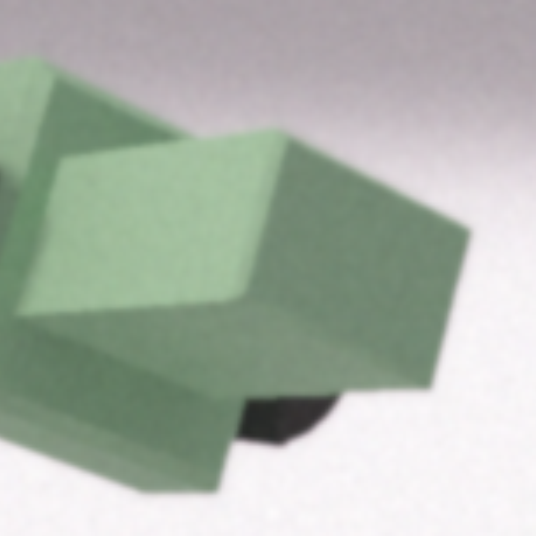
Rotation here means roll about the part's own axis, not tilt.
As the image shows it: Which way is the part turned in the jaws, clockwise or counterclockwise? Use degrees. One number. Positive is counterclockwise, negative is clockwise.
-13
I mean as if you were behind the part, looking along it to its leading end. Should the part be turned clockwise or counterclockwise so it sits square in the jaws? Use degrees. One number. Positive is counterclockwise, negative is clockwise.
-13
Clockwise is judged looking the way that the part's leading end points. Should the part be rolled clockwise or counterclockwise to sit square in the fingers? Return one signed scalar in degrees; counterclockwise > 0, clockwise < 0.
-13
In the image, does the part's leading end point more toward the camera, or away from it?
Toward
